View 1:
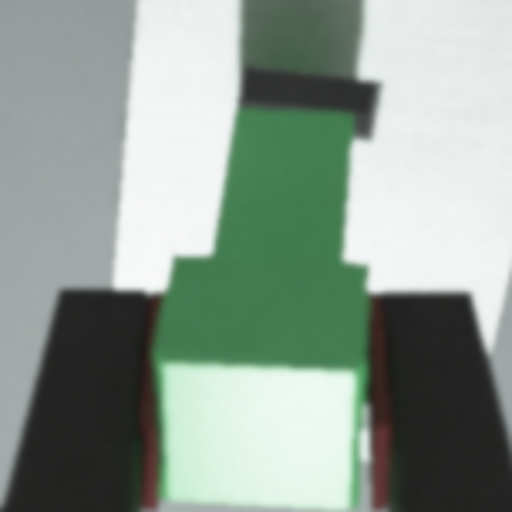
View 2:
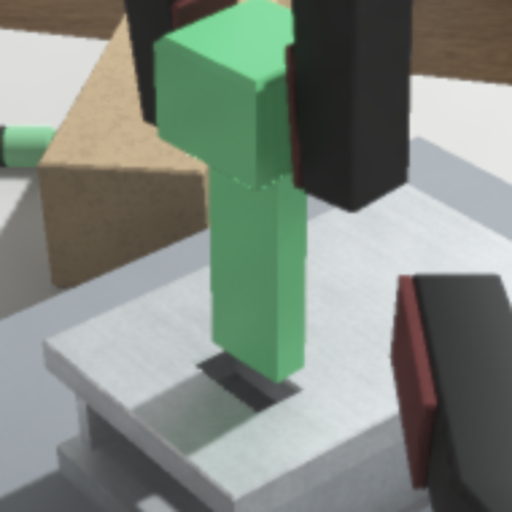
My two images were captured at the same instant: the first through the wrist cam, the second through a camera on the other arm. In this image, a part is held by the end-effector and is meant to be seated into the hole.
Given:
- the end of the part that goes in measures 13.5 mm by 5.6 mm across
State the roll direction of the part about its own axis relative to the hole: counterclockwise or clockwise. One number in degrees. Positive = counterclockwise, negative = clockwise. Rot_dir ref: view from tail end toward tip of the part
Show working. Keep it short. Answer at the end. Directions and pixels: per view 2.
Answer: Across its tip, its midline runs from [243, 362] to [271, 346]
Matched to the hole, that would run from [242, 361] to [273, 347]
So it's rolled about 6° counterclockwise
Answer: 6

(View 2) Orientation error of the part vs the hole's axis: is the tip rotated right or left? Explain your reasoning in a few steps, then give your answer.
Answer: Tip at [257, 354]
50 mm back along its center line: [257, 45]
If it were straight, that would be at [238, 41]
The difference has a component of 18.0 px right
At about 7.73 px/mm, that's 18.0 / 7.73 = 2.3 mm
Its tail end leans asin(2.3 / 50) = 3° that way, so its tip points left
Answer: left

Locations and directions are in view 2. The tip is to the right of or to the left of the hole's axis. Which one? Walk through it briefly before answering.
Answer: Tip at [257, 354], hole at [245, 375]
Gap along the axis ≈ 4.0 mm
Pushed straight in, it lands at [259, 376]
Its miss has a component of 13.4 px right
Scale that way ≈ 6.88 px/mm
Offset = 13.4 / 6.88 = 1.9 mm
Answer: right

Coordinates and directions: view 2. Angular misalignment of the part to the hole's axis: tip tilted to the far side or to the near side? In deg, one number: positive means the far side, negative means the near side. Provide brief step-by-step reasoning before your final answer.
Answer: If it were straight, the part would be seen about 54° from end-on
It's seen about 53° from end-on
Its tail end leans 54 - 53 = 1° to the near side, so its tip points to the far side
Answer: 1
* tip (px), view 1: [293, 131]
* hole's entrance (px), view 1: [307, 104]
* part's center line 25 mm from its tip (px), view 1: [278, 264]
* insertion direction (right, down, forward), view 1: [0.01, -0.58, 0.81]
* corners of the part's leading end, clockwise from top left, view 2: [211, 342], [239, 326], [304, 366], [277, 383]
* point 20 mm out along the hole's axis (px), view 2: [238, 260]
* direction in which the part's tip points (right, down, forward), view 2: [0.03, 0.84, 0.54]
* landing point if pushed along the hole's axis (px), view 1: [294, 112]

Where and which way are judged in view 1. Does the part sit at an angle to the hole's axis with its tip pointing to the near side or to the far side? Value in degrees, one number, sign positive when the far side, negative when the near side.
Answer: -1

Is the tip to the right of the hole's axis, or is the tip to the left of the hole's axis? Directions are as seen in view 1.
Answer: left

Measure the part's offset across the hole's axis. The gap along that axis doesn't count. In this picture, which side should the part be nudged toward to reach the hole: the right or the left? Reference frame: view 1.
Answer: It should be nudged toward the right.
